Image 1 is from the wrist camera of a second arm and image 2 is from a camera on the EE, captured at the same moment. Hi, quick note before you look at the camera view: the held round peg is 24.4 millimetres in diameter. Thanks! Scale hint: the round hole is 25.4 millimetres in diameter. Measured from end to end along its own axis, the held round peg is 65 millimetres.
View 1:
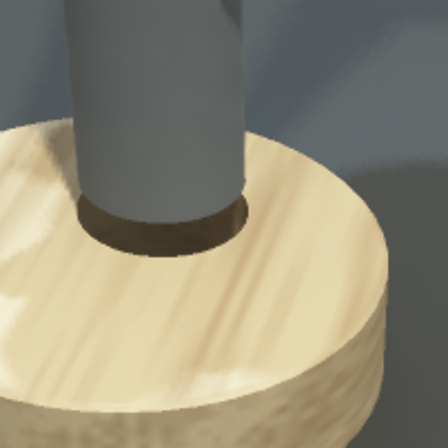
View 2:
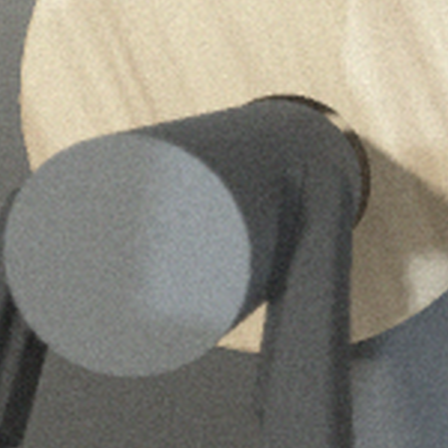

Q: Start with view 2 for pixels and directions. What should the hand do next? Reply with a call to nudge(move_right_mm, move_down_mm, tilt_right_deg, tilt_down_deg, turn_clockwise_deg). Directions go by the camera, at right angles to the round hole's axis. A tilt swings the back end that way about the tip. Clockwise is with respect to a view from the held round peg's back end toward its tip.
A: nudge(0.0, -0.2, 0, 0, 0)
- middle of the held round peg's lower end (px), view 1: (162, 177)
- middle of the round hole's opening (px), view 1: (163, 209)
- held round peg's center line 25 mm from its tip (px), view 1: (154, 20)
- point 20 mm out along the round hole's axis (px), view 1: (157, 88)
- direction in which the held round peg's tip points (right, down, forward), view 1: [-0.09, 0.72, 0.69]
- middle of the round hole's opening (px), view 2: (286, 178)
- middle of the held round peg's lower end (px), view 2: (277, 183)
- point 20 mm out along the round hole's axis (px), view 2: (252, 194)
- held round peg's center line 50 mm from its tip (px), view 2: (173, 234)
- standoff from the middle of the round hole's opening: 5 mm
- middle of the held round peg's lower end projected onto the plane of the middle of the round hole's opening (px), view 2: (286, 179)
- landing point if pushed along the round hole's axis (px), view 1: (163, 208)
